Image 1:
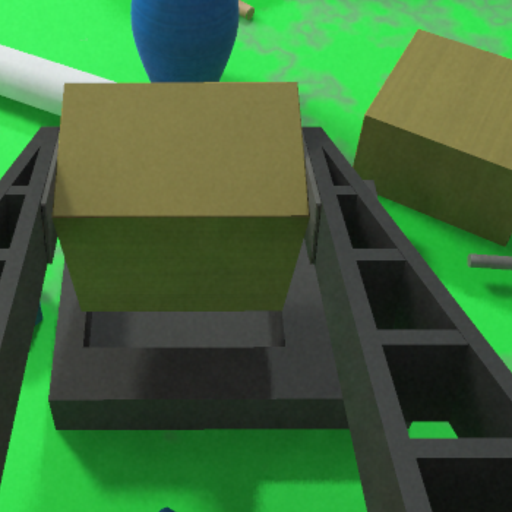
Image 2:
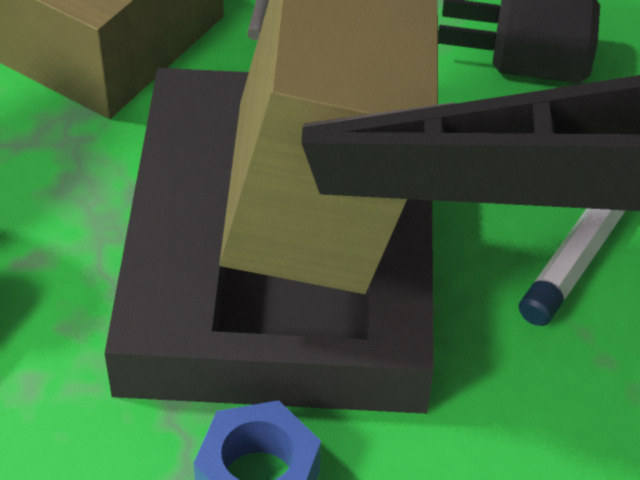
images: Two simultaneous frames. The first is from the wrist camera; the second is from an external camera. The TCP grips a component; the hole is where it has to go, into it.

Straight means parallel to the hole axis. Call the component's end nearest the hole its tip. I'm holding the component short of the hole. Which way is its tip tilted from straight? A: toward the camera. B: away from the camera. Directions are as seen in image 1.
B

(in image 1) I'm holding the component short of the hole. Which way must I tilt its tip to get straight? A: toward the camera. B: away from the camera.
A

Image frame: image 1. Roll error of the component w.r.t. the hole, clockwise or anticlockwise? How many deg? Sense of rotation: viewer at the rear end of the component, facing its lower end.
0°

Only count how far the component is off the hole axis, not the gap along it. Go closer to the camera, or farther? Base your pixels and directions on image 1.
Farther.

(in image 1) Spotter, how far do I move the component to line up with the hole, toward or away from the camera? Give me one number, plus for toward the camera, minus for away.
-1 mm
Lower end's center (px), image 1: (181, 252)
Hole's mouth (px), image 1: (183, 290)
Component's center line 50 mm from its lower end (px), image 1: (180, 161)
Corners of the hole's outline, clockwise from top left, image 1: (92, 240), (274, 239), (285, 346), (82, 347)
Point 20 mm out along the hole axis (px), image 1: (184, 249)
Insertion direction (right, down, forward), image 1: [0.00, 0.69, 0.72]
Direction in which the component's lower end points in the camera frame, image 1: [0.00, 0.52, 0.85]
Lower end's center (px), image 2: (299, 194)
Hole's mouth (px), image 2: (296, 245)
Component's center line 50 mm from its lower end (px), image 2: (352, 44)
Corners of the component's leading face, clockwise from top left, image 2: (240, 103), (371, 130), (364, 294), (218, 266)
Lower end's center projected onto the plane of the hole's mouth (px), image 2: (299, 247)
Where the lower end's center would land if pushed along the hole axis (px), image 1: (181, 292)
